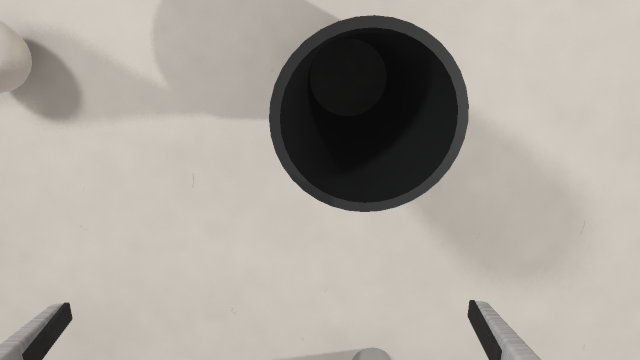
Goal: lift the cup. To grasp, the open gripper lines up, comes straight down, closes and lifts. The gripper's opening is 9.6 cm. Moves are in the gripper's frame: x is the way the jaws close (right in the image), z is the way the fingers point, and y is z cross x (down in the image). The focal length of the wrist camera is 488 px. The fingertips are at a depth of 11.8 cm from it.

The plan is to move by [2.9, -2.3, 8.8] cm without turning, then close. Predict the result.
It's held firmly, and lifts cleanly.

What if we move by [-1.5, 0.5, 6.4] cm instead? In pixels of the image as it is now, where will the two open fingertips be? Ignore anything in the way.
[112, 217] and [373, 217]
